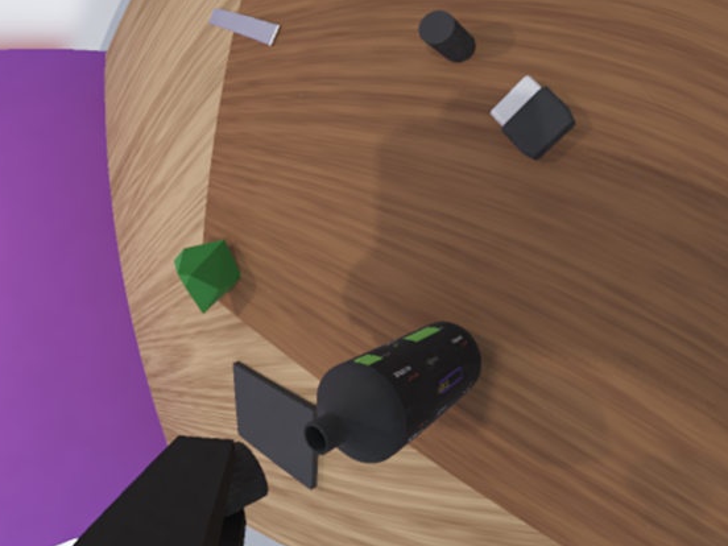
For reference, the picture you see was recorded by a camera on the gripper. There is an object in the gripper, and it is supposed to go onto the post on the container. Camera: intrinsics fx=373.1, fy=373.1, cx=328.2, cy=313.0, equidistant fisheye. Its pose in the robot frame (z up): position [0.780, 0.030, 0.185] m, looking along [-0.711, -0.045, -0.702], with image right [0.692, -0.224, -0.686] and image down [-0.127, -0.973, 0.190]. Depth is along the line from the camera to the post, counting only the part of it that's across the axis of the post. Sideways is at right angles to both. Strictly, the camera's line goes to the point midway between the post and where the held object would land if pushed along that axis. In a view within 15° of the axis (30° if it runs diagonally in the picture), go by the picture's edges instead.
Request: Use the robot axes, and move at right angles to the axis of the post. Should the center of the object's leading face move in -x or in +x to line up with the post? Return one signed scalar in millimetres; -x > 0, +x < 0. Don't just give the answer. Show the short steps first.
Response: Move down in the image ≈ 1.4 mm, along [0.43, -0.90, 0.00]
Move away from the camera ≈ 1.1 mm, along [-0.90, -0.43, 0.00]
x: 1.4 × 0.43 + 1.1 × -0.9 = -0.4 mm
Final answer: 0.4
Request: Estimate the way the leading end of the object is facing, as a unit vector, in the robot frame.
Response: [0.10, 0.02, -1.00]
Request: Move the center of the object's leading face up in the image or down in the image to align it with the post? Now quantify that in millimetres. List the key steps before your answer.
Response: Leading end at (250, 469), post at (315, 439)
Gap along the axis ≈ 29.1 mm
Pushed straight on, it lands at (314, 435)
Its miss has a component of 3.8 px up in the image
Scale that way ≈ 2.7 px/mm
Offset = 3.8 / 2.7 = 1.4 mm
Final answer: Down, 1.4 mm
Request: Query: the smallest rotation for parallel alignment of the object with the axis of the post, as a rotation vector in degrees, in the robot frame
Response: [-1, 5, 0]
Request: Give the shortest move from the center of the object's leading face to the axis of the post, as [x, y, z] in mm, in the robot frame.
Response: [-0.4, -1.7, 0.0]
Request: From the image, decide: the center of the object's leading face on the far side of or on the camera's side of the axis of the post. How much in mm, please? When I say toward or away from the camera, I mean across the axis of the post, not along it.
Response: Camera's side, 1.1 mm
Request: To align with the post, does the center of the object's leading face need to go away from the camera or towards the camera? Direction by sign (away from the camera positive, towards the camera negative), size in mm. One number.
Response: 1.1
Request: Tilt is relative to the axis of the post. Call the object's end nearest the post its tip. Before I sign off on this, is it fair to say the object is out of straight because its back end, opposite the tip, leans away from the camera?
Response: Yes
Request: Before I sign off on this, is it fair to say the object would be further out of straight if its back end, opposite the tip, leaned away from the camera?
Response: Yes
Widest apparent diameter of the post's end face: 36 px
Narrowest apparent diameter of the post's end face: 21 px
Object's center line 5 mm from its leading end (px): (237, 475)
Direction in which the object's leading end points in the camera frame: [0.74, -0.22, 0.63]
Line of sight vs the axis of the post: 55°
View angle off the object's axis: 71°
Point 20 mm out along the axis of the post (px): (273, 462)
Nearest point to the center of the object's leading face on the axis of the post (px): (251, 473)
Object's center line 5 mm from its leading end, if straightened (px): (238, 475)
